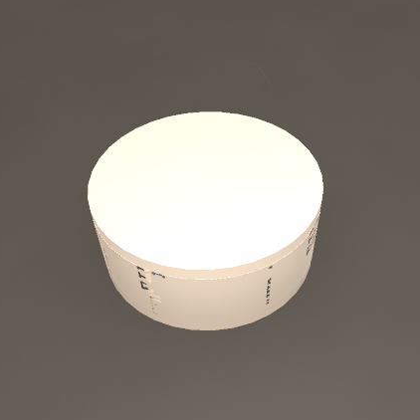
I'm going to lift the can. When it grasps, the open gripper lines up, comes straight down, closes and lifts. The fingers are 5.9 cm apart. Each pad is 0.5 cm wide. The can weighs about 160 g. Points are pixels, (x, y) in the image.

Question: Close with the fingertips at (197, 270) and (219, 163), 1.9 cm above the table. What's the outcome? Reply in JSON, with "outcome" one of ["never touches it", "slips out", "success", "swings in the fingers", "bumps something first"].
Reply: {"outcome": "bumps something first"}
